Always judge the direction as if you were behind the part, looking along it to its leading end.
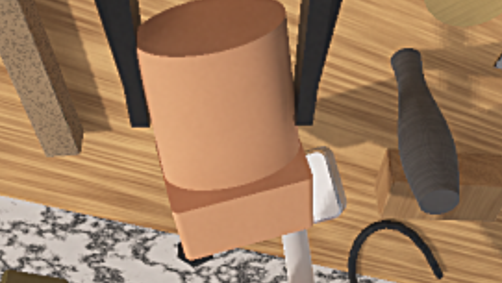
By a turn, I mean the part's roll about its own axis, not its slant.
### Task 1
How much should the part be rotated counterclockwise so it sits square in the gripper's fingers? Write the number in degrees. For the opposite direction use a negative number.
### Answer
-12
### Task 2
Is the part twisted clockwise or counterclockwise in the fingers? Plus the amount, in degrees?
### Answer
Counterclockwise, 12°
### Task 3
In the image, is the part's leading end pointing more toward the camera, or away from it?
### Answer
Away
